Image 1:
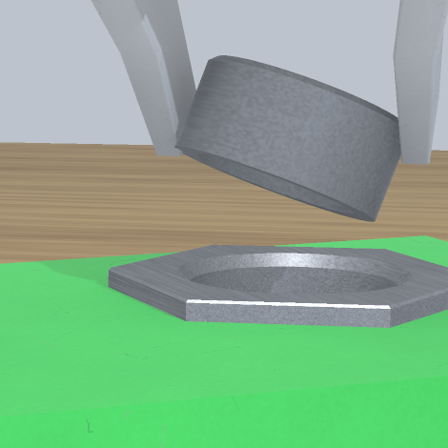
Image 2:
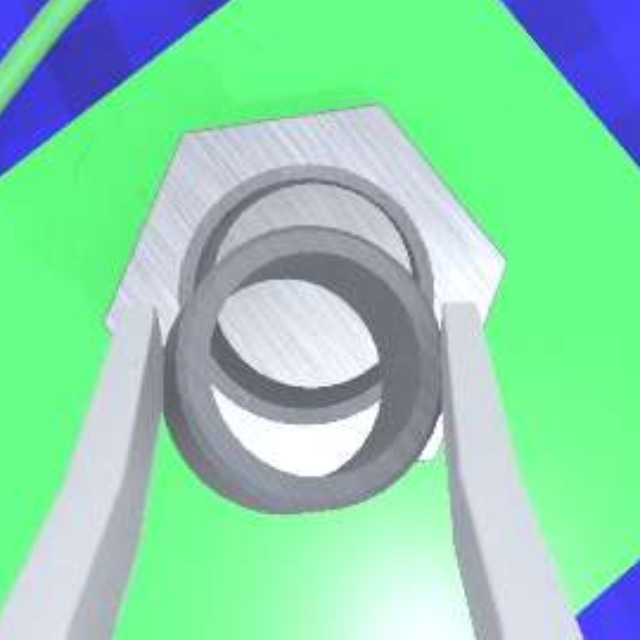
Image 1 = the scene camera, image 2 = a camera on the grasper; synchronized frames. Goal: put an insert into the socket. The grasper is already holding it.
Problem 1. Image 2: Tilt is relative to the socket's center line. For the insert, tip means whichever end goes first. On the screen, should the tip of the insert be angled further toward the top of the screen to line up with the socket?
Yes

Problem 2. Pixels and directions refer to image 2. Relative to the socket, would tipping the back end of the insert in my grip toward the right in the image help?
No

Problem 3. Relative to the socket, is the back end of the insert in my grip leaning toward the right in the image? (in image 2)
Yes

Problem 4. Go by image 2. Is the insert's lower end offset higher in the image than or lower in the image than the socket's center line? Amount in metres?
0.0101 m lower

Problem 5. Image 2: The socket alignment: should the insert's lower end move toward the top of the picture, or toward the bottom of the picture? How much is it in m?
0.0101 m up
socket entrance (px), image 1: [293, 272]
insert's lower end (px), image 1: [273, 184]
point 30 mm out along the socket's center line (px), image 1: [299, 88]
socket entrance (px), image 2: [306, 292]
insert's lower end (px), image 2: [287, 377]
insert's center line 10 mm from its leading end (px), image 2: [306, 366]
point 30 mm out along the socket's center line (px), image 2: [295, 307]
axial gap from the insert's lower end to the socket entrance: 0.0158 m
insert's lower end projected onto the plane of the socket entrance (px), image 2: [294, 362]
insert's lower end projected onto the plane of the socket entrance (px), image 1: [271, 282]

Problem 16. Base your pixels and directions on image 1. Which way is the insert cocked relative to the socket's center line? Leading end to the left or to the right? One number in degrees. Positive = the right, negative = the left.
-20

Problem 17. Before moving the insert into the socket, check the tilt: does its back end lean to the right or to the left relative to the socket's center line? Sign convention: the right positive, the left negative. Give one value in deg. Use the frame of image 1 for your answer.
20
